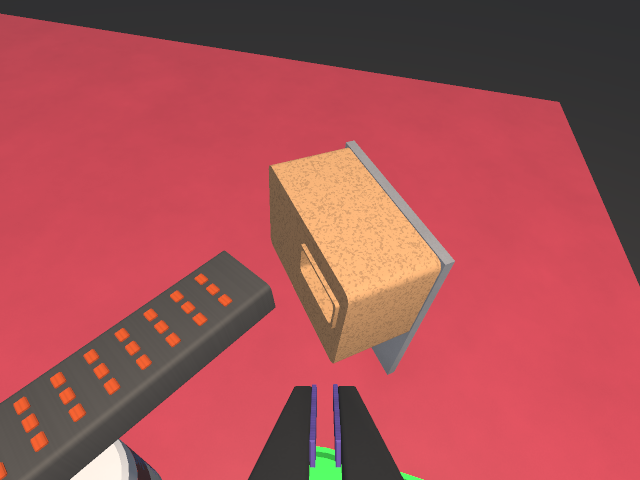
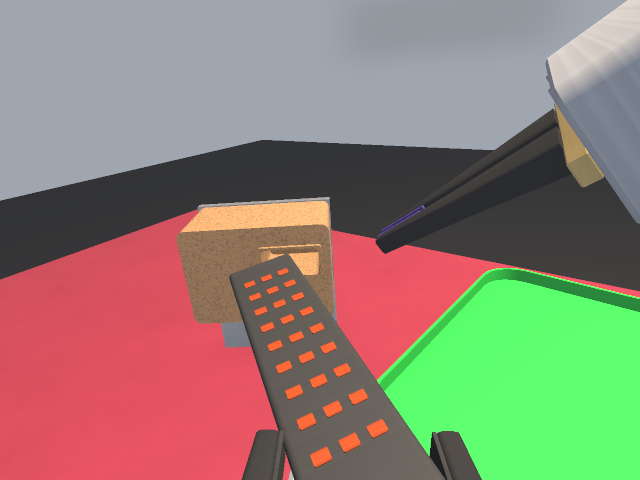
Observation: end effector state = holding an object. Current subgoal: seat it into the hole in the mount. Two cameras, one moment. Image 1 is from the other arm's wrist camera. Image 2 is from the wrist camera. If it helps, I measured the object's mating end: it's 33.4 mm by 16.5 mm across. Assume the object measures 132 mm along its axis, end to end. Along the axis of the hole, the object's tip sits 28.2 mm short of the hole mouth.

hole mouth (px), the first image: (315, 286)
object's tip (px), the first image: (248, 278)
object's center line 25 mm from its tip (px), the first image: (202, 313)
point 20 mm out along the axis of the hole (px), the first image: (275, 300)
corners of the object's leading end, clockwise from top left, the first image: (222, 248), (270, 286), (276, 309), (230, 272)
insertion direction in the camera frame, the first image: [0.90, -0.28, 0.33]
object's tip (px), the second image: (263, 276)
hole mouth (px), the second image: (290, 262)
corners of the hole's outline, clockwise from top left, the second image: (259, 251), (318, 247), (320, 274), (263, 277)
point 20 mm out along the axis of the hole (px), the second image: (287, 278)
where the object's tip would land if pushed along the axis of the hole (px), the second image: (270, 254)
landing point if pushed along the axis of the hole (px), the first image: (306, 260)
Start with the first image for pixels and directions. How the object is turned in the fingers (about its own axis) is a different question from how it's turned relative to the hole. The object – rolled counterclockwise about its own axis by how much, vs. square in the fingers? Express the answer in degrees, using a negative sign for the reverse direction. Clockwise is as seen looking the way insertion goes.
+12
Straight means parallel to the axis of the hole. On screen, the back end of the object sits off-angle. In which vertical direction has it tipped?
Down
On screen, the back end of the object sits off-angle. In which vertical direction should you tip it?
Up
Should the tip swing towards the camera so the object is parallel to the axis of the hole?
yes
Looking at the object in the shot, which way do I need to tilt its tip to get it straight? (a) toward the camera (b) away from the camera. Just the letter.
a
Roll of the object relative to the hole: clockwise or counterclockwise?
counterclockwise
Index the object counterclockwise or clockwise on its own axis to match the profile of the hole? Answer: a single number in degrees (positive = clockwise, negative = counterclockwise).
+9
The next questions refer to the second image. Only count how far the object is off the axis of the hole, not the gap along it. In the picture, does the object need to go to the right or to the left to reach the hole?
It needs to go to the right.
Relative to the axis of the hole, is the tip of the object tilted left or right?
left
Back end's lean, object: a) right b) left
a
